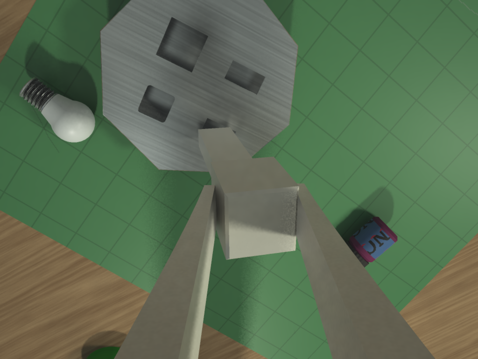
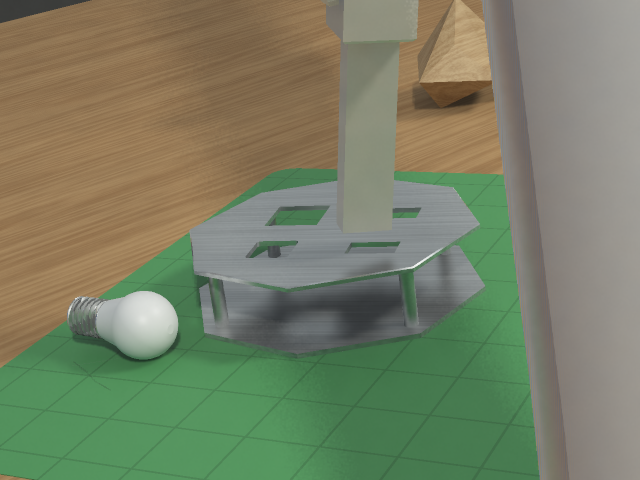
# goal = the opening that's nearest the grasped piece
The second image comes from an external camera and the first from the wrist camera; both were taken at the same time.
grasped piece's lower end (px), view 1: [214, 137]
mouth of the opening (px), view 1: [217, 133]
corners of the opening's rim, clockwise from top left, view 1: [207, 117], [236, 131], [228, 147], [199, 134]
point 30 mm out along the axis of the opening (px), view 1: [220, 147]
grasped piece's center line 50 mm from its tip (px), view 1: [233, 172]
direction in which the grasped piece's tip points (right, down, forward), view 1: [-0.21, -0.38, 0.90]
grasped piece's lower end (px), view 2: [363, 226]
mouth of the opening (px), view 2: [372, 247]
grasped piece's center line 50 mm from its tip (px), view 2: [368, 82]
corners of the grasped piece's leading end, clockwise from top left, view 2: [336, 222], [384, 219], [391, 230], [342, 233]
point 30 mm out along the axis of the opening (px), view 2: [362, 163]
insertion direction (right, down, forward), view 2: [0.12, 0.93, 0.35]
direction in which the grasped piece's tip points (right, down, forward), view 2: [-0.02, 0.92, 0.39]
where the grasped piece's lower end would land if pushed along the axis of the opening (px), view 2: [366, 248]
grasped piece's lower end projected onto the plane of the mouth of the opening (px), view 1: [214, 133]
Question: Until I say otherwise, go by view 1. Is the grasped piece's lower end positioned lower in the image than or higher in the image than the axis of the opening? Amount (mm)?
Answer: 0 mm
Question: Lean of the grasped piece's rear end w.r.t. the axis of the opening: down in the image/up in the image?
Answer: down
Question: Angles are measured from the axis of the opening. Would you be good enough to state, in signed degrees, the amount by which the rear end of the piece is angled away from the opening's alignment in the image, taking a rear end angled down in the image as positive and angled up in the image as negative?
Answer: +4°
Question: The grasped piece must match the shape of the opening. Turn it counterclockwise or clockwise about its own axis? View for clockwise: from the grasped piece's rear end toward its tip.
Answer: clockwise
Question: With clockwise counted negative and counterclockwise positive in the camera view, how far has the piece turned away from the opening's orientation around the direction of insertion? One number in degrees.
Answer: +28°
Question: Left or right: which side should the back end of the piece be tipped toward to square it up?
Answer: Left
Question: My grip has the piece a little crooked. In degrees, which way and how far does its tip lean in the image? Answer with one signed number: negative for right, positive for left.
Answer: 8°
